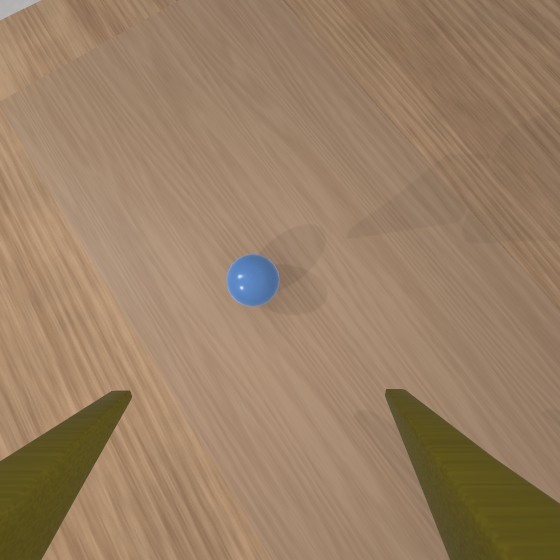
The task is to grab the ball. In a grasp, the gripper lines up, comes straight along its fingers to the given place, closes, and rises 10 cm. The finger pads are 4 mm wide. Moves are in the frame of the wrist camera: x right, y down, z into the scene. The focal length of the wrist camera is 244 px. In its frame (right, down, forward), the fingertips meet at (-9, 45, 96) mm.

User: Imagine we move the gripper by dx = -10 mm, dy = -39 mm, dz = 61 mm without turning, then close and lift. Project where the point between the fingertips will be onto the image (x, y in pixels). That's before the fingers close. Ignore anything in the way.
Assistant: (251, 288)

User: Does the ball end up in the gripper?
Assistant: No

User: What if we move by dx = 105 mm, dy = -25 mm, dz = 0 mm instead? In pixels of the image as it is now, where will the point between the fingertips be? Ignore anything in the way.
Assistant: (525, 330)

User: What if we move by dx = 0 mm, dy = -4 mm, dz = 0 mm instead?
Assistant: (257, 382)

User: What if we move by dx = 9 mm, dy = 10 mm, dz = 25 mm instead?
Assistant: (280, 389)

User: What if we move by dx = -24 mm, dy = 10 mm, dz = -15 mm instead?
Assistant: (181, 444)

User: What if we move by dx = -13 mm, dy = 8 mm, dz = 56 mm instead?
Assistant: (245, 364)

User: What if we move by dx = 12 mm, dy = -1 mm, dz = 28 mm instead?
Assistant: (286, 365)

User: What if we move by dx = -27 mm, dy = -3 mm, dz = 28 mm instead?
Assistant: (209, 362)
